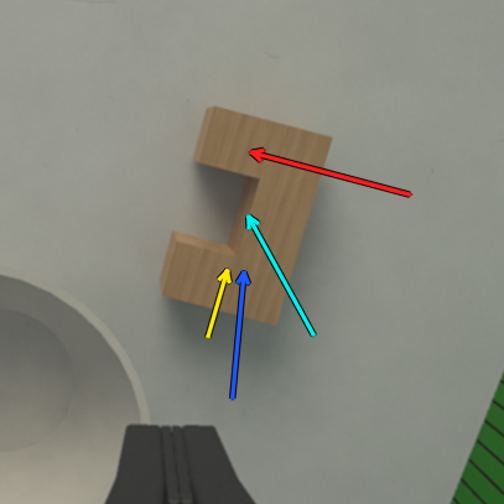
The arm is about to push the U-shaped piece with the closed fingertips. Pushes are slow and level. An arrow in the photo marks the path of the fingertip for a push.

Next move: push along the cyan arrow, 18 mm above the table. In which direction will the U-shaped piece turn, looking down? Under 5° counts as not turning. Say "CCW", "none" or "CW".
CW
